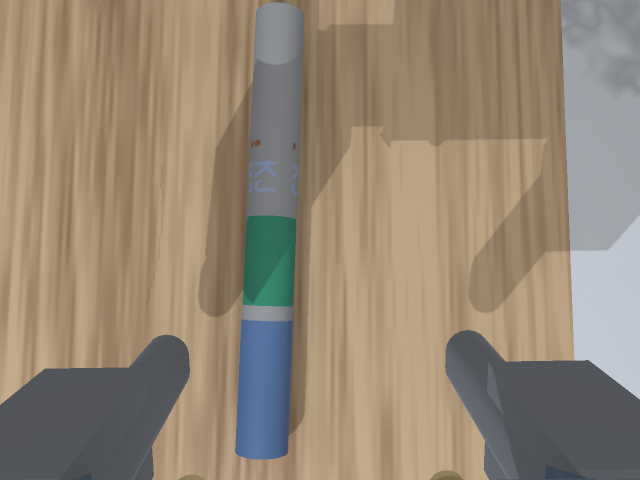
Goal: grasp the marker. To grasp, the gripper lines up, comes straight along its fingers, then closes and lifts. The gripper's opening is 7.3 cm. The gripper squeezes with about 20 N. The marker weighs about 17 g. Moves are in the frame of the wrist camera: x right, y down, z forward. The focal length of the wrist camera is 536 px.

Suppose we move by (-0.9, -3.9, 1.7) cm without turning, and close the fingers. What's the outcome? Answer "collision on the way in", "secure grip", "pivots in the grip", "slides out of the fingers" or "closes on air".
secure grip

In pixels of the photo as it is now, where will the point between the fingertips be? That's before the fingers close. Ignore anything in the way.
(290, 224)

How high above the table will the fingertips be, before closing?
0.9 cm

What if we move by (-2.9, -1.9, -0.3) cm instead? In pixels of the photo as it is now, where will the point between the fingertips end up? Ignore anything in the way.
(214, 295)

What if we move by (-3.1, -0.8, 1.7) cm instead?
(221, 323)
